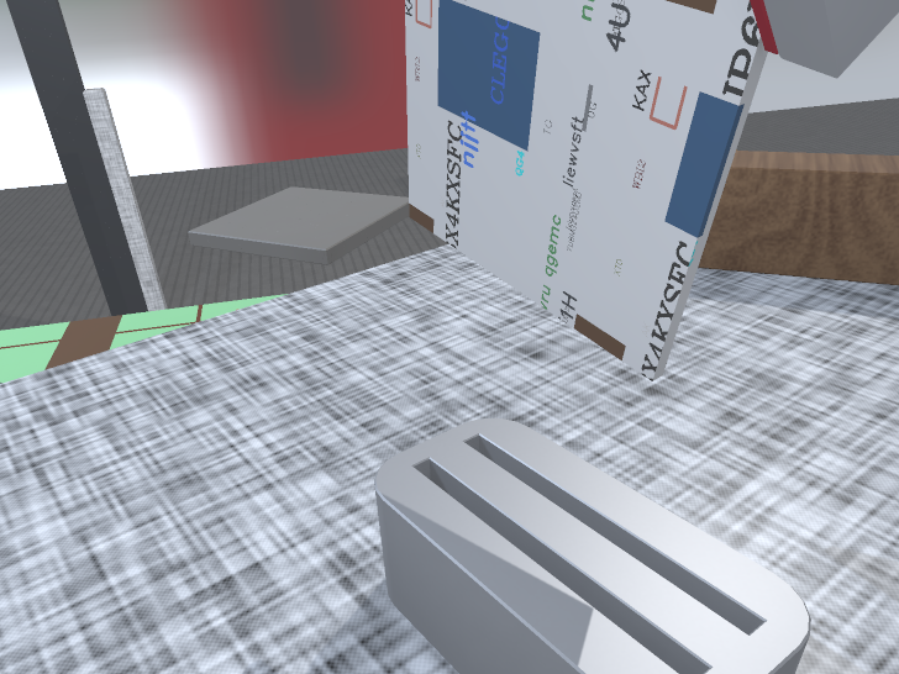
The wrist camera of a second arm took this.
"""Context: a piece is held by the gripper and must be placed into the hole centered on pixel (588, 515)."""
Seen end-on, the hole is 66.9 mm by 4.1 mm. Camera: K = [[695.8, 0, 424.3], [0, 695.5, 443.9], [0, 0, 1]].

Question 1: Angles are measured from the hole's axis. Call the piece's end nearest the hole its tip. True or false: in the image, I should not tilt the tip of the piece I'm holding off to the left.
True
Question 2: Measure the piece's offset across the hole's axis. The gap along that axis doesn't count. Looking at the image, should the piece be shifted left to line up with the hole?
No
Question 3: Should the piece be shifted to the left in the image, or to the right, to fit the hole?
It should be shifted to the right.
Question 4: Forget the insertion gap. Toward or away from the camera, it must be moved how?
Toward the camera
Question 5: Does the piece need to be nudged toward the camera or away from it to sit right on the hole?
Toward it
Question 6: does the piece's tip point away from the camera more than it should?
yes
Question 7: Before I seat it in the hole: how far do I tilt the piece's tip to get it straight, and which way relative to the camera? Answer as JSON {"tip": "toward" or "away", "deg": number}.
{"tip": "toward", "deg": 11}
